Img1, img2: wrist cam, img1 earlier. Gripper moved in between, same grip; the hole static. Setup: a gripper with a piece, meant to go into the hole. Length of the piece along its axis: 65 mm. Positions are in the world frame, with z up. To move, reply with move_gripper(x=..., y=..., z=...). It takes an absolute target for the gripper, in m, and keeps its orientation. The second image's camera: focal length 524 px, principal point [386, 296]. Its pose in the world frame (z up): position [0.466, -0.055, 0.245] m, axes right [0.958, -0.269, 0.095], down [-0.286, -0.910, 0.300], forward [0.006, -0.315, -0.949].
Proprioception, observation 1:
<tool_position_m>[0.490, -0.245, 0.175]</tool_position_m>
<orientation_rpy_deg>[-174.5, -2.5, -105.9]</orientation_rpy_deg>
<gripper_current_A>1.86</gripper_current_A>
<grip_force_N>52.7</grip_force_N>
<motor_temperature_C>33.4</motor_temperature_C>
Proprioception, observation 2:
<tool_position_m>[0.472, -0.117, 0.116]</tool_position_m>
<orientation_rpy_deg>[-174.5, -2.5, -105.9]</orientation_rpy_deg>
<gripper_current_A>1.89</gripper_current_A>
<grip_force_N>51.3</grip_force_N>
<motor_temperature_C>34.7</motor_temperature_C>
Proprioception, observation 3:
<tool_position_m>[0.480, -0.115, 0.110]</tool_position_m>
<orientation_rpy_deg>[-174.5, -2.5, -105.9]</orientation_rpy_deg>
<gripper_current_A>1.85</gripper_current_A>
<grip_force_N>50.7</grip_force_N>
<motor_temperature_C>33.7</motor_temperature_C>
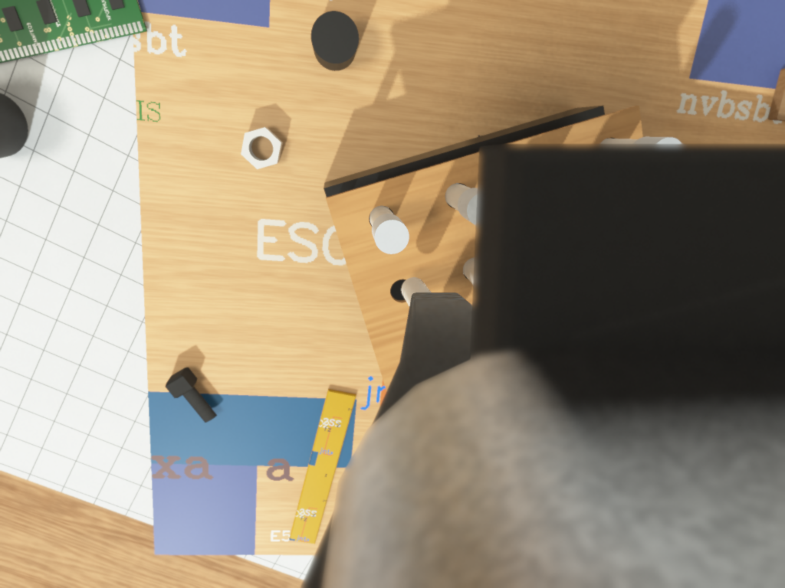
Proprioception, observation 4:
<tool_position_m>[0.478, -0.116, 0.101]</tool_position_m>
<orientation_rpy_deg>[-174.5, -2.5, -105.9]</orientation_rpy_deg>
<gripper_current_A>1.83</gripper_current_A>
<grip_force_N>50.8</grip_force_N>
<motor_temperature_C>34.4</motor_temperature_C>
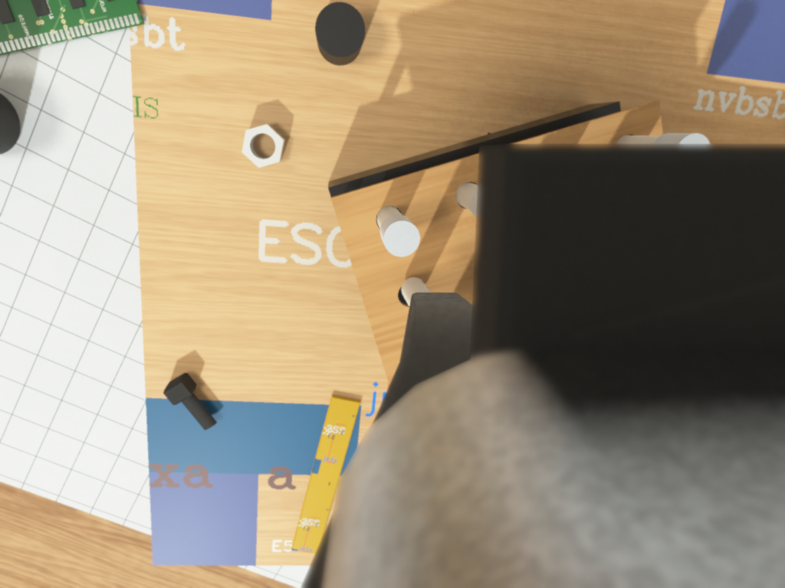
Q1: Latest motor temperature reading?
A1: 34.4 C
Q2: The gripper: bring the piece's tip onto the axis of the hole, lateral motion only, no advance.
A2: move_gripper(x=0.477, y=-0.119, z=0.101)
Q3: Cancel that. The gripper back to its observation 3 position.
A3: move_gripper(x=0.480, y=-0.115, z=0.110)
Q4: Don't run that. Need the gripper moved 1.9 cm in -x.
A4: move_gripper(x=0.459, y=-0.116, z=0.101)
